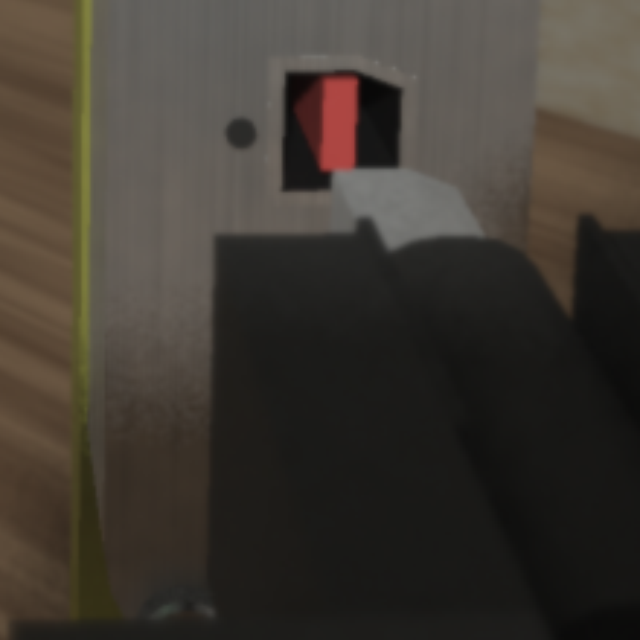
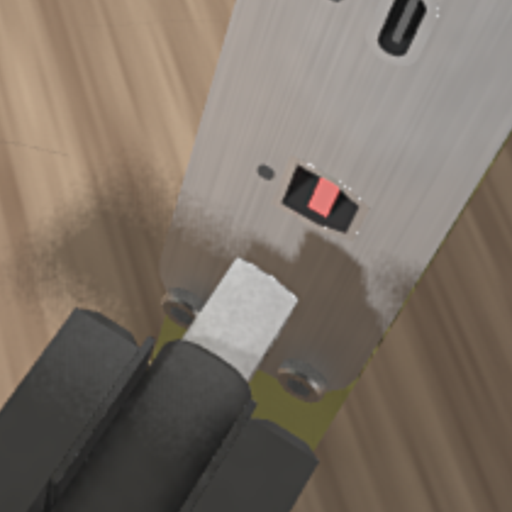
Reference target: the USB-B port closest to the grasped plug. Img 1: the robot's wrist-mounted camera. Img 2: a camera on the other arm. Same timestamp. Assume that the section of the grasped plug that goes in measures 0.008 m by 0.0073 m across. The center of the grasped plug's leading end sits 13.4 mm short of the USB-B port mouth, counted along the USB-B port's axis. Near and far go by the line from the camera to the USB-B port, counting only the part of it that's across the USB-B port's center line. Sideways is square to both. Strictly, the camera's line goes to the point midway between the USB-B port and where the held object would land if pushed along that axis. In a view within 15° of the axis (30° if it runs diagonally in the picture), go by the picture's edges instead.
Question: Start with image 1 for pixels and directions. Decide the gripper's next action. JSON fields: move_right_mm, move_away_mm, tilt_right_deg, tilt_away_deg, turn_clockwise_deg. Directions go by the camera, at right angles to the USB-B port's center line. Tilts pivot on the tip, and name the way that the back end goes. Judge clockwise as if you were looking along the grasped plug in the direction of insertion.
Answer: {"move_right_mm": 0.0, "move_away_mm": 0.0, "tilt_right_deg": 0, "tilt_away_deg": 0, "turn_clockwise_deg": 0}
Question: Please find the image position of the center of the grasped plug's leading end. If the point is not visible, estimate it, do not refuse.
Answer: (391, 230)
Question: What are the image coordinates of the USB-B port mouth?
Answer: (341, 130)
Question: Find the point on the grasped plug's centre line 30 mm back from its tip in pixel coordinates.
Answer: (562, 575)
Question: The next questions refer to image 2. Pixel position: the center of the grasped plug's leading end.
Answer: (262, 291)
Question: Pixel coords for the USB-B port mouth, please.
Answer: (320, 201)
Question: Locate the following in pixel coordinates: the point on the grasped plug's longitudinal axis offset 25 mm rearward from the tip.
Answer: (138, 481)
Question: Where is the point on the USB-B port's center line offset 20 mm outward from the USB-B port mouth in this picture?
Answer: (231, 338)
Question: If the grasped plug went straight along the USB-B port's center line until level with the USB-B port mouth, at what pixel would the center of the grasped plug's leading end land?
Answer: (320, 201)
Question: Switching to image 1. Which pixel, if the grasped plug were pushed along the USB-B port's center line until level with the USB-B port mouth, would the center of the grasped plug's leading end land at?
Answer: (341, 130)
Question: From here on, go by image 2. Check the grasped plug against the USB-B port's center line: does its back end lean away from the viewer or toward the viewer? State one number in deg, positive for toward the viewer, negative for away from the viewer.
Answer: 0
